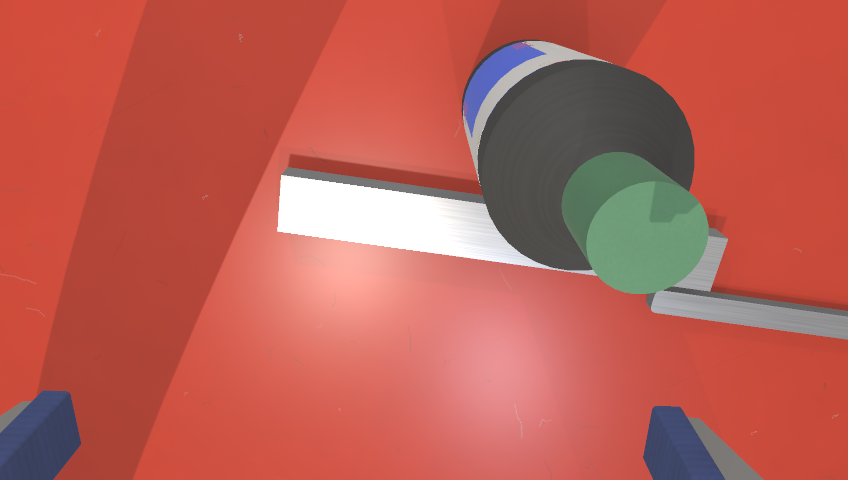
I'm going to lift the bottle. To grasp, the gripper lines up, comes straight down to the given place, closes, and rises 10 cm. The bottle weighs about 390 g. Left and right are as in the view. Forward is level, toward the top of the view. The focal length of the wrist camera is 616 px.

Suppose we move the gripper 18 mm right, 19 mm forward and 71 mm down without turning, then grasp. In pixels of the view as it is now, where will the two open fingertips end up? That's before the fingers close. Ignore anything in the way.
(272, 193) and (638, 202)

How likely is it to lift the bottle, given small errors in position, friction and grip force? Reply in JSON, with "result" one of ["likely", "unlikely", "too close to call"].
{"result": "unlikely"}

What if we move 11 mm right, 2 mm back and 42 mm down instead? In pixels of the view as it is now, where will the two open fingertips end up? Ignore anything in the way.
(219, 313) and (634, 324)

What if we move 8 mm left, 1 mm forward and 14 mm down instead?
(74, 366) and (582, 378)
